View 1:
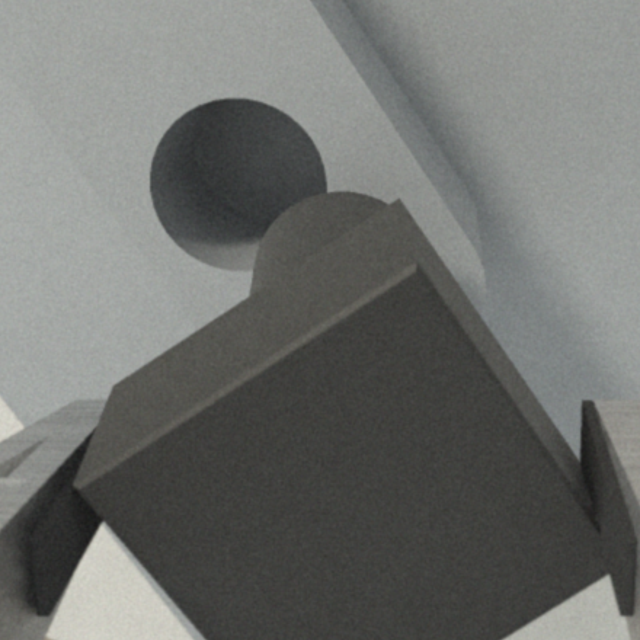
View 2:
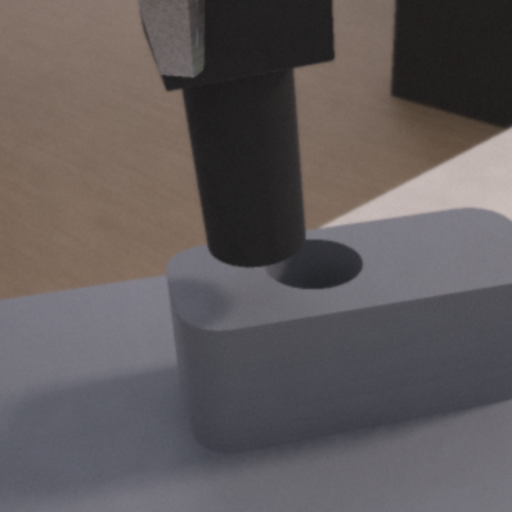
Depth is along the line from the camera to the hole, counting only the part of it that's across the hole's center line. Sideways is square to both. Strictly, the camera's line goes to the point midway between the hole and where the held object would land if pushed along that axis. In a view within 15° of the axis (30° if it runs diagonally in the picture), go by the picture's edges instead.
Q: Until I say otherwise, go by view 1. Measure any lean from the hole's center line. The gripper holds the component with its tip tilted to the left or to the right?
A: The tip is tilted to the left.
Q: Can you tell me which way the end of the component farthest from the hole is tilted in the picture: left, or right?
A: Right
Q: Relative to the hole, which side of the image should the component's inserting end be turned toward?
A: Right
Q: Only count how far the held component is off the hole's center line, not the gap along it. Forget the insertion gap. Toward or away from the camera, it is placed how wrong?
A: Too far away from the camera
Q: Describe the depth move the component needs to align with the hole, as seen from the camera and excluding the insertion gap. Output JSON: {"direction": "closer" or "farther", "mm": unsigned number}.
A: {"direction": "closer", "mm": 1}
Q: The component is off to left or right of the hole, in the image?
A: Right
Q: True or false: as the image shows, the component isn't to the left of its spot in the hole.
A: True
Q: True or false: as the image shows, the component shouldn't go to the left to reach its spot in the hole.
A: False
